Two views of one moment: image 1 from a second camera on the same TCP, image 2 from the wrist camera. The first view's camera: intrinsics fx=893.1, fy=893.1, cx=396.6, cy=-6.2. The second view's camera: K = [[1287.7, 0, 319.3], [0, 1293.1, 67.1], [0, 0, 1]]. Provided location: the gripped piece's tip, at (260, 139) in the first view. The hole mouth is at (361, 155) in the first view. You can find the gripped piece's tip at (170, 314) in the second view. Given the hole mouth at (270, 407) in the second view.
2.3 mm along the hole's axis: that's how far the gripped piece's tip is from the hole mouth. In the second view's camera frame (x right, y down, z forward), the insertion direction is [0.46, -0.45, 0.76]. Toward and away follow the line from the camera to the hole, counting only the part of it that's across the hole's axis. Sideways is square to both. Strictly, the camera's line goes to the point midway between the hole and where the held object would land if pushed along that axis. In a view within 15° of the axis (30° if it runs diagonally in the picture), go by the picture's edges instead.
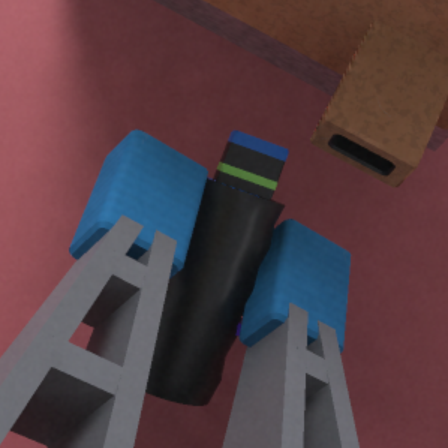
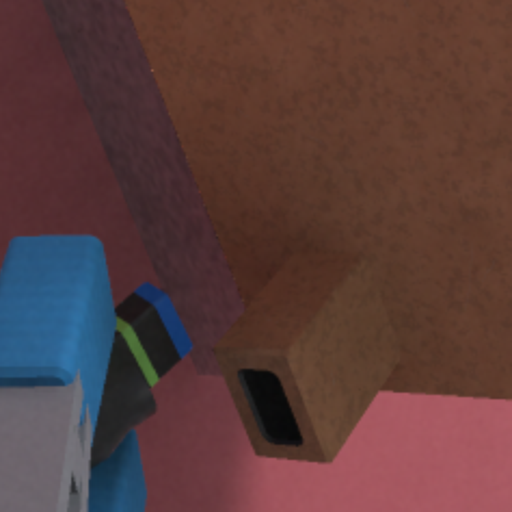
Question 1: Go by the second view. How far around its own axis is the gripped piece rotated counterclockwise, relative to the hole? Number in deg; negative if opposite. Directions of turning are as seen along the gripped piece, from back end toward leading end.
-10.5
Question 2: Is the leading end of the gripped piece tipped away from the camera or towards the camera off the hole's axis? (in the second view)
towards
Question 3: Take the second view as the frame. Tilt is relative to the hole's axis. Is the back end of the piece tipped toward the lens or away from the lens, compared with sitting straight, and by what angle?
Away from the lens, 21.6°
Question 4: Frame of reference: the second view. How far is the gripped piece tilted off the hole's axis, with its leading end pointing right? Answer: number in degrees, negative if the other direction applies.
6.7
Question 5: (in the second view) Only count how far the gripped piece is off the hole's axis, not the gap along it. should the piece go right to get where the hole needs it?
yes
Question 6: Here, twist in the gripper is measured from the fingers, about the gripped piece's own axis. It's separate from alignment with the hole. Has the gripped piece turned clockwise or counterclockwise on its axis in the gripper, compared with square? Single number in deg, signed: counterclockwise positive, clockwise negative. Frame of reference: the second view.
9.1
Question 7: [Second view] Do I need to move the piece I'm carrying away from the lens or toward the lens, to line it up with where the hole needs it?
I need to move it away from the lens.
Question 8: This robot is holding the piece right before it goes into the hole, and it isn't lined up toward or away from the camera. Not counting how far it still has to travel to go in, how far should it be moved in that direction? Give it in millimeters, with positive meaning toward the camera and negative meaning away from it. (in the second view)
-4 mm
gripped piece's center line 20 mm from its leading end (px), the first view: (201, 295)
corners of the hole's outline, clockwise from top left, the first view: (336, 134), (394, 164), (384, 175), (329, 145)
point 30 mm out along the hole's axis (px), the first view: (248, 391)
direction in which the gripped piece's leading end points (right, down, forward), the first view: [0.33, -0.92, 0.23]
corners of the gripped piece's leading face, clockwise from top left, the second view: (144, 278), (167, 293), (195, 349), (172, 334)
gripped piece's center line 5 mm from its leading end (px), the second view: (128, 351)
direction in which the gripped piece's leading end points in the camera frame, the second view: [0.68, -0.57, 0.46]
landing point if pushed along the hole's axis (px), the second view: (184, 299)
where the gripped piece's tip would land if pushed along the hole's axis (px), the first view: (269, 124)
